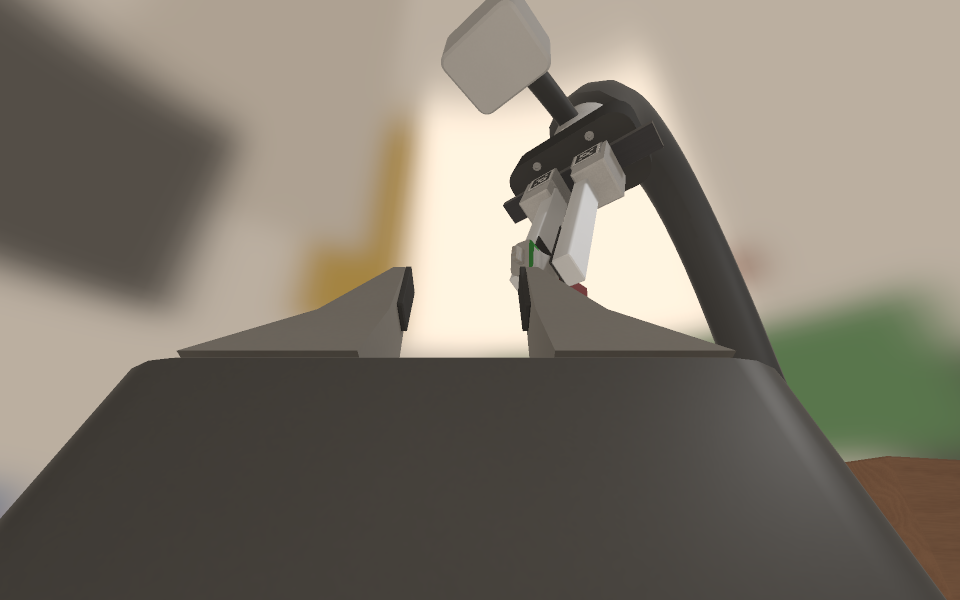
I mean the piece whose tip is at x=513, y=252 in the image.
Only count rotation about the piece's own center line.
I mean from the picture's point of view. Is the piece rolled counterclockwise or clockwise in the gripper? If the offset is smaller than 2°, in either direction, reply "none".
clockwise
